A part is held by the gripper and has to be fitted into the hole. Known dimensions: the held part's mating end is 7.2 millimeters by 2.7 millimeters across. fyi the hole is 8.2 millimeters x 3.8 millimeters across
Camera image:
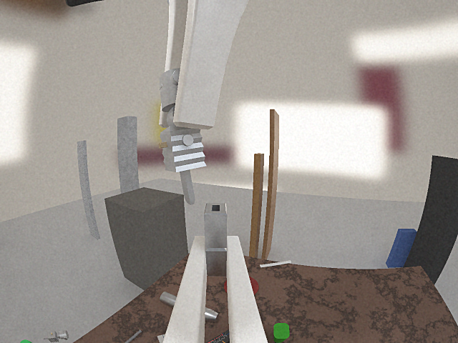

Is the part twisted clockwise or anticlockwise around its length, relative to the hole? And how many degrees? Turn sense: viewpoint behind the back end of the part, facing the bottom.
Hard to tell from this view: probably between 13° anticlockwise and 45° anticlockwise. A closer look or another angle would help.
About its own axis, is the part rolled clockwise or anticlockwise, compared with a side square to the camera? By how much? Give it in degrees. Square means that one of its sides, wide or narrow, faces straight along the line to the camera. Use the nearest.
Can't tell exactly from this view: somewhere between 11° anticlockwise and 42° anticlockwise. A closer look or another angle would help.
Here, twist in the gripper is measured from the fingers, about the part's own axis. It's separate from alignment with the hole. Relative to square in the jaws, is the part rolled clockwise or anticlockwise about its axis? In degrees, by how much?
Can't tell exactly from this view: somewhere between 16° clockwise and 15° anticlockwise. I'd look again from closer, or from another side.
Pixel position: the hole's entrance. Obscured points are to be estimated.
[215, 207]
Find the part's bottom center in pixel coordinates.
[190, 203]
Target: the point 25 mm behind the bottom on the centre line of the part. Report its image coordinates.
[181, 151]
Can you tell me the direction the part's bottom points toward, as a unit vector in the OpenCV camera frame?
[0.13, 0.98, 0.15]
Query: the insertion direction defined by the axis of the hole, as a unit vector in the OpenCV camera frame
[-0.01, 0.99, 0.16]
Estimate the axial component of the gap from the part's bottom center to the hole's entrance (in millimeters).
2.2 mm
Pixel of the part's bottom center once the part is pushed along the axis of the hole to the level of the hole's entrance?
[190, 207]
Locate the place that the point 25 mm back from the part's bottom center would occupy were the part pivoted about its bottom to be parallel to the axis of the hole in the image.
[189, 150]
